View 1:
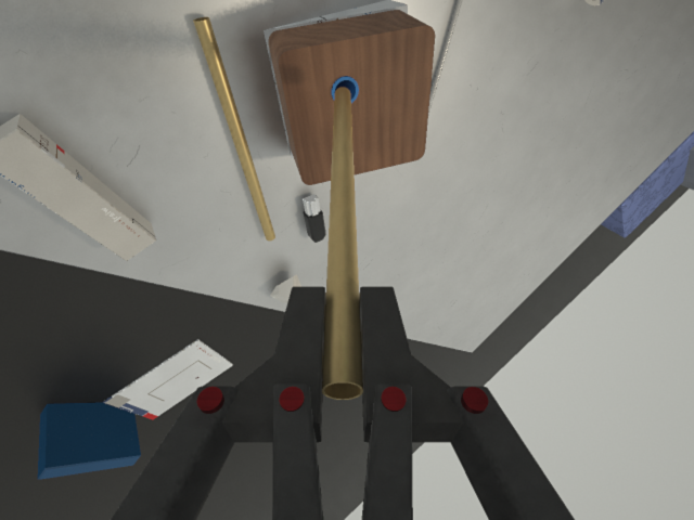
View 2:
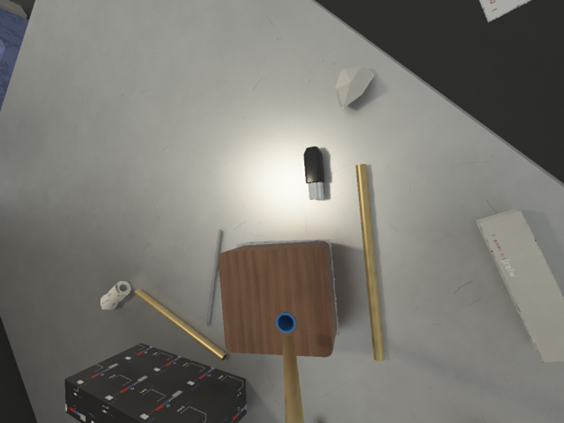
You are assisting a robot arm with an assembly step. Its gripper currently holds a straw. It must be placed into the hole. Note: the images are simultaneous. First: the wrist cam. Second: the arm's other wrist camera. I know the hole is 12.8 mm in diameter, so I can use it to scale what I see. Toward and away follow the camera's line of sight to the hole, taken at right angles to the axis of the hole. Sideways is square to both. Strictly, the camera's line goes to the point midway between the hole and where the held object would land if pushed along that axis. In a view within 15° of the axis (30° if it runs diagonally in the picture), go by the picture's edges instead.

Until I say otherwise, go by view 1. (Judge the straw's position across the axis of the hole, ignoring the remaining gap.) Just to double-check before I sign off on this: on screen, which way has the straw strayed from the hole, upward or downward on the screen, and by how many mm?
Upward, 5 mm
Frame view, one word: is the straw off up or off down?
up
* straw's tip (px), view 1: (342, 95)
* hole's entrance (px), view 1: (345, 91)
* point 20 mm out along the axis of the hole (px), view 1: (355, 104)
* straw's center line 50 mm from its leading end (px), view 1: (342, 139)
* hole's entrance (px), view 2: (285, 322)
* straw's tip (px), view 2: (288, 341)
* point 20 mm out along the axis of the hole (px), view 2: (279, 333)
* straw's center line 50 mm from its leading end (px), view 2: (291, 383)
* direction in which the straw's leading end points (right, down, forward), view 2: [0.00, 0.00, 1.00]
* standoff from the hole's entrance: 19 mm
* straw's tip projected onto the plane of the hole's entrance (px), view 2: (294, 330)
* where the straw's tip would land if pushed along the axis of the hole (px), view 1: (333, 83)
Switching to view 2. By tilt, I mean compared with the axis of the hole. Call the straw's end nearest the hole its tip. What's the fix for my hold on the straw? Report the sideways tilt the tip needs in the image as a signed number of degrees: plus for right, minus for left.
14°
